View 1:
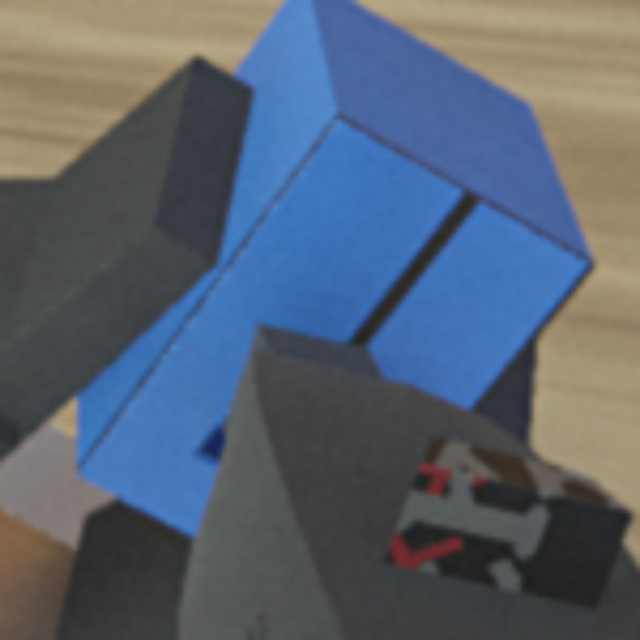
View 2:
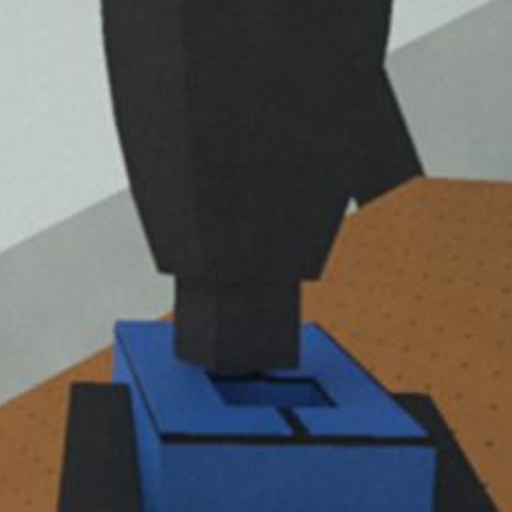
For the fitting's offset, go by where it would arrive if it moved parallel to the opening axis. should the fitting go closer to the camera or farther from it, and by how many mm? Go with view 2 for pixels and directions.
closer to the camera, 3.9 mm
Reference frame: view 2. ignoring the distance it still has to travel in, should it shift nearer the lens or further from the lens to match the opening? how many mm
nearer the lens, 3.9 mm
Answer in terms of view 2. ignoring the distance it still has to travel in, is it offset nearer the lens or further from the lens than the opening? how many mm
further from the lens, 3.9 mm
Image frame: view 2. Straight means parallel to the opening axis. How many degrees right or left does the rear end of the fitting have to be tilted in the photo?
2° right.
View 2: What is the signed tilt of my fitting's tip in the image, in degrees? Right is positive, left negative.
2°
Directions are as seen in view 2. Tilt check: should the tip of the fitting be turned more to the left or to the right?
left
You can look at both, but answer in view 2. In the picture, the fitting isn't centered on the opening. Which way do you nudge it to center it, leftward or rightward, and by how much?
Rightward, 3.8 mm
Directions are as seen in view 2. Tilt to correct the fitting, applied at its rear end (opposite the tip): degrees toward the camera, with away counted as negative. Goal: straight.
8°
